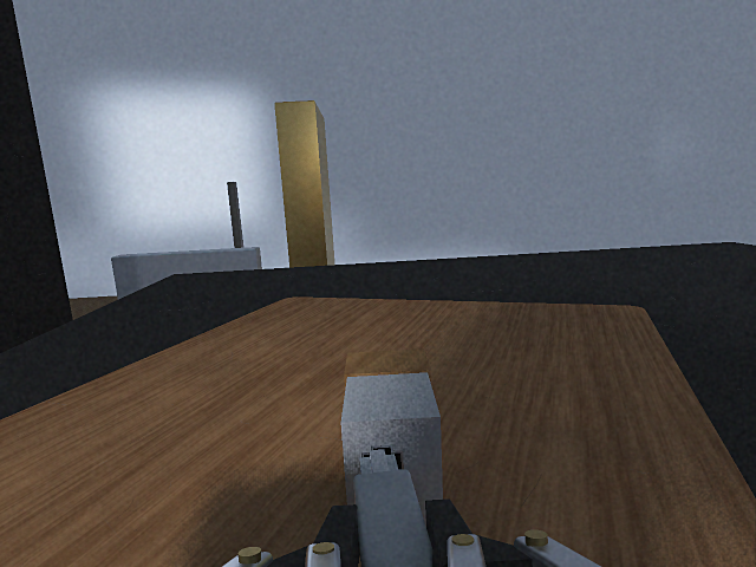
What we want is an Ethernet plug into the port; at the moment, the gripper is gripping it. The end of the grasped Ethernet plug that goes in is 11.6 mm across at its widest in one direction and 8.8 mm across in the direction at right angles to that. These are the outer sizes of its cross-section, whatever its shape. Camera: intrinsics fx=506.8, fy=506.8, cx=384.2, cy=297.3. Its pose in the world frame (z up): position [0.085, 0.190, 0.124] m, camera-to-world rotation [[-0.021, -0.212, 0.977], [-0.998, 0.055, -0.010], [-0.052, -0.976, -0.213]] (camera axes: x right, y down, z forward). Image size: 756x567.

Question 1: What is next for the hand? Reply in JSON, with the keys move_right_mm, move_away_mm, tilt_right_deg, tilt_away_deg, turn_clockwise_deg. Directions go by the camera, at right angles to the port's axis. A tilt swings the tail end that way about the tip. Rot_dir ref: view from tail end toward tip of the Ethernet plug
{"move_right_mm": 1.8, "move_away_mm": 0.1, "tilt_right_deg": -5, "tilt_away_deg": 0, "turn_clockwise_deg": 0}

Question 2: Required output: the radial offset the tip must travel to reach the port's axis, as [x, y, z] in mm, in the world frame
[0.0, -1.8, -0.2]

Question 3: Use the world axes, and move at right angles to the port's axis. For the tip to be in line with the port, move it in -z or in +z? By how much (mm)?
0 mm

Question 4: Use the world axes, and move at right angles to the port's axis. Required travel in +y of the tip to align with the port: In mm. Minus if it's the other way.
-2

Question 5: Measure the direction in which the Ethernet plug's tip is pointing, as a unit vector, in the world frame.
[1.00, 0.09, 0.00]

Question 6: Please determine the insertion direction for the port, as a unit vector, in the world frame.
[1.00, 0.00, 0.00]

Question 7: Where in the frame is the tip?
(377, 464)

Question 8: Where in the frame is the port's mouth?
(382, 463)

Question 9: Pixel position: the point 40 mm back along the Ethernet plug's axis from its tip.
(393, 546)

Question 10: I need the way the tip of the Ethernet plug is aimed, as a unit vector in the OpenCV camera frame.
[-0.11, -0.20, 0.97]

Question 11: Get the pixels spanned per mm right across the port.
3.0

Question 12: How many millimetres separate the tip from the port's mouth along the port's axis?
1 mm

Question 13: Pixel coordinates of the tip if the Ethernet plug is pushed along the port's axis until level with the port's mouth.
(377, 463)
